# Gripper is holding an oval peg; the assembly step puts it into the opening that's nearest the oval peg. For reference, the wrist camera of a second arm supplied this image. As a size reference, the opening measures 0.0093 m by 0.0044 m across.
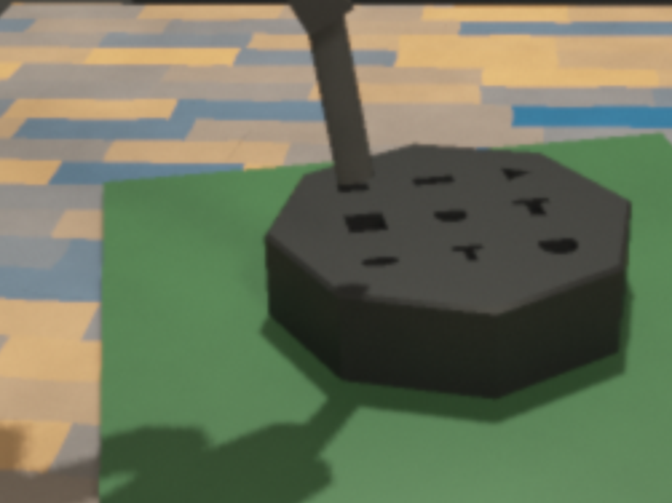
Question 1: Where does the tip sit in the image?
(356, 179)

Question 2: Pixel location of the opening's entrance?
(380, 261)

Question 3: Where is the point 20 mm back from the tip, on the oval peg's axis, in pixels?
(340, 100)

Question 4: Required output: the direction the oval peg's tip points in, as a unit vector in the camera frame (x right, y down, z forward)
[0.19, 0.90, 0.40]

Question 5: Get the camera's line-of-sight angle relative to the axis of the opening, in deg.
61

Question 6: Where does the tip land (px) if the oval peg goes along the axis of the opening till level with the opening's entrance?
(358, 267)

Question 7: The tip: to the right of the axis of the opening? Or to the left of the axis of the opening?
Left

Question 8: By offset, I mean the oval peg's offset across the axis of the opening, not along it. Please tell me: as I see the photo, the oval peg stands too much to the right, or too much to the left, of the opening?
Too much to the left

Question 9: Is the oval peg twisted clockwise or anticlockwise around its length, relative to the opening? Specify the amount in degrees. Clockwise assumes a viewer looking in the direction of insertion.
Hard to tell from this view: probably between 12 deg clockwise and 21 deg anticlockwise. A closer look or another angle would help.

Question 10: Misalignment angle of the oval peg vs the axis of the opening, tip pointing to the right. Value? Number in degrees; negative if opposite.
8

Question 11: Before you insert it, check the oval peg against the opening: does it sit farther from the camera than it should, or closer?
Closer

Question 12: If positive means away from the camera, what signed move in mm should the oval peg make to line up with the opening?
+2.9 mm
